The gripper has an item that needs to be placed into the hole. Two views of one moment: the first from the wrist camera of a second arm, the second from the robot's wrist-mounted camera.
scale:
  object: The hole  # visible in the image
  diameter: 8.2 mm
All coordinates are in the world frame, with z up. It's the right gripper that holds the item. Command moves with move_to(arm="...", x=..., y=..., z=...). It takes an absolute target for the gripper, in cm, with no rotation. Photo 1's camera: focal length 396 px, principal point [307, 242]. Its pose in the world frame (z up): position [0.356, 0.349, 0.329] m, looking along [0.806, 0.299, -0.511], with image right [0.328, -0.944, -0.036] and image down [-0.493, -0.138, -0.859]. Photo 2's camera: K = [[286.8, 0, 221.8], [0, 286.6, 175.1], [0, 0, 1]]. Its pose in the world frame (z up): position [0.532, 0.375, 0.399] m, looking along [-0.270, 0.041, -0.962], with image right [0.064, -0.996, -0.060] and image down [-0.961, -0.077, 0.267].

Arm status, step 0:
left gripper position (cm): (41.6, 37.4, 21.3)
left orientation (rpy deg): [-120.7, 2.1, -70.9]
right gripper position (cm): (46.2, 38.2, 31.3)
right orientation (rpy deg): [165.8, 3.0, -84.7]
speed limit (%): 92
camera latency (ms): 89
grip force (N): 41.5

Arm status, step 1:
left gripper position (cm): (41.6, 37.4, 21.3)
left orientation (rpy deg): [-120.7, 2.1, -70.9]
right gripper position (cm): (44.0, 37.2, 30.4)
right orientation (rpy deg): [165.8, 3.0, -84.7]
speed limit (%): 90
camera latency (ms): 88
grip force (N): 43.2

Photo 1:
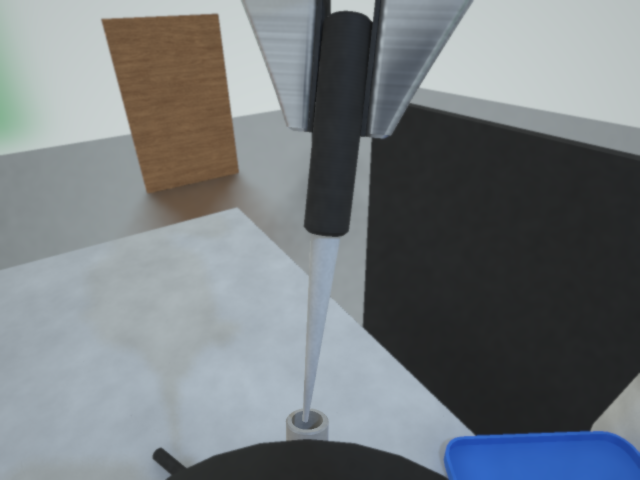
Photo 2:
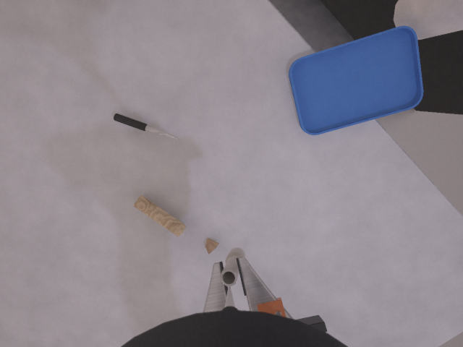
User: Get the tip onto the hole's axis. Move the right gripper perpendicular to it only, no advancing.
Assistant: move_to(arm="right", x=44.4, y=37.3, z=30.2)
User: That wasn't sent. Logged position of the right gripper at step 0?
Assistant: (46.2, 38.2, 31.3)
